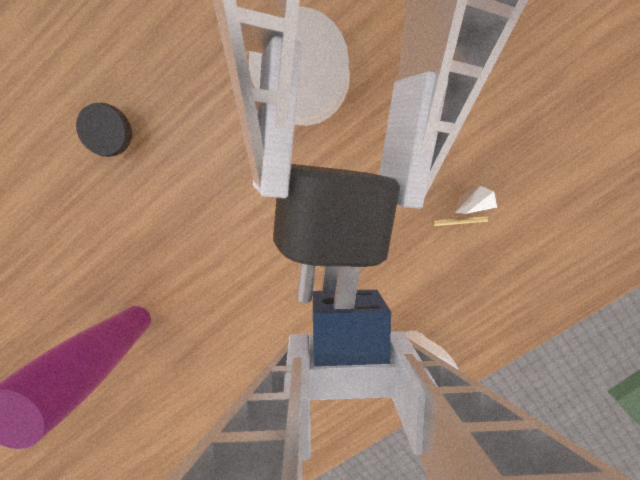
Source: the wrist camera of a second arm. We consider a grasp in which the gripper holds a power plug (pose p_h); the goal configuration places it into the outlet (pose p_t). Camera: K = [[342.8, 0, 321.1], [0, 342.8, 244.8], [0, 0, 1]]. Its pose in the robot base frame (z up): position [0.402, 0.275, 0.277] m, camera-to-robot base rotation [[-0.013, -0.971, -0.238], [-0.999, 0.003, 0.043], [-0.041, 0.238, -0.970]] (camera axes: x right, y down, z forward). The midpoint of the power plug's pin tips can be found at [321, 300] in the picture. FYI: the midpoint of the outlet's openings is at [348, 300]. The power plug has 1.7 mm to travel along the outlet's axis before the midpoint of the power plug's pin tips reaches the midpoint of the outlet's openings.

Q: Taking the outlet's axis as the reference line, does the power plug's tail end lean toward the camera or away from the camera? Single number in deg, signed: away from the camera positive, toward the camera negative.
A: -4.1

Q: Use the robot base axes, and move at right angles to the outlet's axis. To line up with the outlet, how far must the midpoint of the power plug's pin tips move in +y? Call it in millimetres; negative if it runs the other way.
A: -9

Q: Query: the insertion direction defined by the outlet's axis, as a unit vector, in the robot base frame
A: [-1.00, 0.00, 0.05]

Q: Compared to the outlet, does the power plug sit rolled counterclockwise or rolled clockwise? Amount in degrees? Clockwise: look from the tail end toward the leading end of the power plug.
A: Counterclockwise, 15.2 deg

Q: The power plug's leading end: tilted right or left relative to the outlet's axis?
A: Left

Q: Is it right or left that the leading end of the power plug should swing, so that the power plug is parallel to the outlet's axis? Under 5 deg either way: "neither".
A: Right

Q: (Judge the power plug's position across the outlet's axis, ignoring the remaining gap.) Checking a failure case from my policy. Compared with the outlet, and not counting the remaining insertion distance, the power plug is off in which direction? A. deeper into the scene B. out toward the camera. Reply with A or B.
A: B

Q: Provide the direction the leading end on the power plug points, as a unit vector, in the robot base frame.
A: [-0.99, 0.14, -0.02]

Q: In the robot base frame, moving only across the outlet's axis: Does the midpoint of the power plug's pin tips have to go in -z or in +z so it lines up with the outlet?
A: -z
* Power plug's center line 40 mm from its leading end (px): [338, 174]
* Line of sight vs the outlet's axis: 69.8 deg
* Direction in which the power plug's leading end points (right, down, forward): [-0.12, 0.96, 0.26]
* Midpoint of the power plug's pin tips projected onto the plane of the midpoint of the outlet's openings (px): [321, 305]
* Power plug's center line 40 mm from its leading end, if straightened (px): [320, 172]
